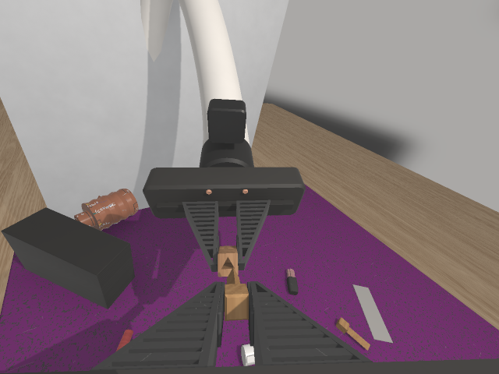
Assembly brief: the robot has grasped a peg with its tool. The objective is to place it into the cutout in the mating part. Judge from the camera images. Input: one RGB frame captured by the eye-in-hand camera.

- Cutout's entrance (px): (227, 264)
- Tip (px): (233, 274)
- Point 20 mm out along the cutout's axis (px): (228, 275)
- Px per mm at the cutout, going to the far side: 1.4
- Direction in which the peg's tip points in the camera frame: [-0.10, 0.14, 0.99]
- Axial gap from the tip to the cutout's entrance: 12.4 mm
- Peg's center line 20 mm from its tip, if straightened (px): (234, 287)
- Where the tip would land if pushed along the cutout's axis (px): (232, 267)
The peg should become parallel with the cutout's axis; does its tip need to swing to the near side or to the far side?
Near side
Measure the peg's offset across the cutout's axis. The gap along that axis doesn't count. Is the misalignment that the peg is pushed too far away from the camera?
Yes
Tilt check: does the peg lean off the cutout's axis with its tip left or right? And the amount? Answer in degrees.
1° left
